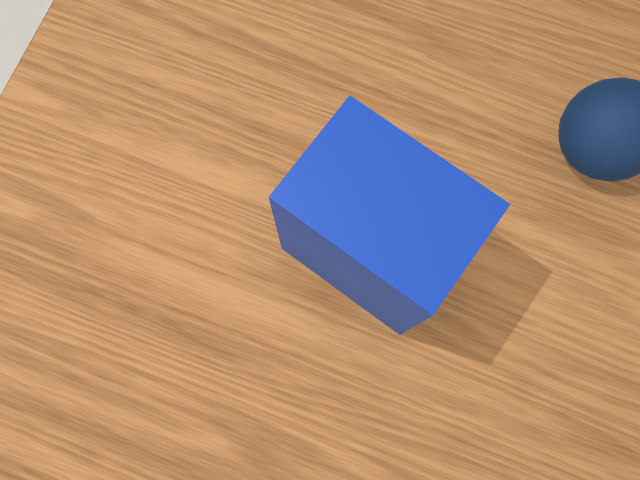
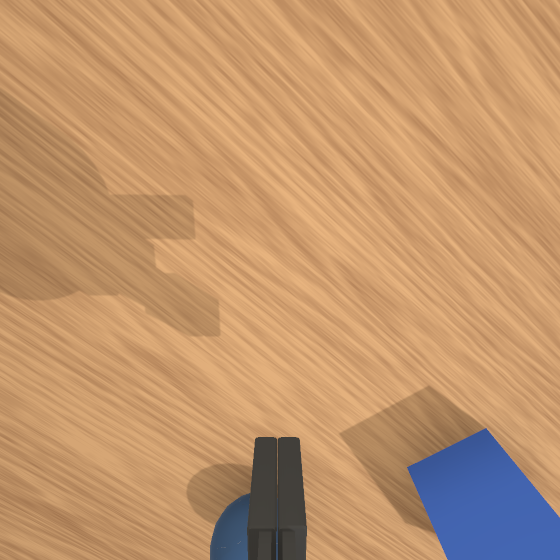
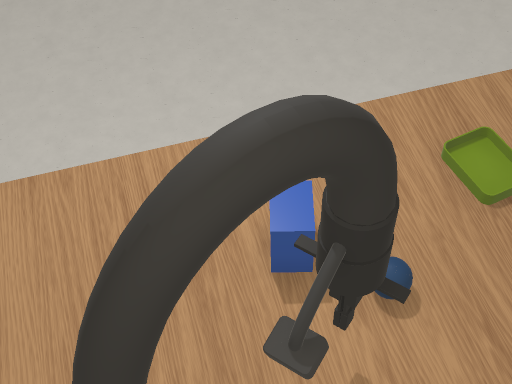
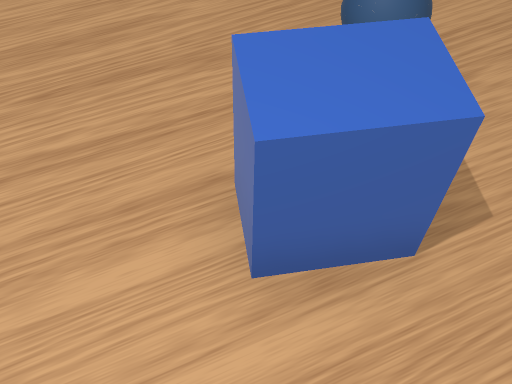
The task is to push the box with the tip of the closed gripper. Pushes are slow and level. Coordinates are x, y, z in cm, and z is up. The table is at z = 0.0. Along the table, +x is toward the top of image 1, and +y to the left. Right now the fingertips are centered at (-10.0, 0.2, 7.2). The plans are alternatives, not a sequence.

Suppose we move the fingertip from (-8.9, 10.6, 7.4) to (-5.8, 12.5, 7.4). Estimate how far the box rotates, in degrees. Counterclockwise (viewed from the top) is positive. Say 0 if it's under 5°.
17

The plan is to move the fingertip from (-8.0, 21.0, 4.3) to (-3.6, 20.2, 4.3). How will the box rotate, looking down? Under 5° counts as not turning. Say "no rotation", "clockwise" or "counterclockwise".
clockwise
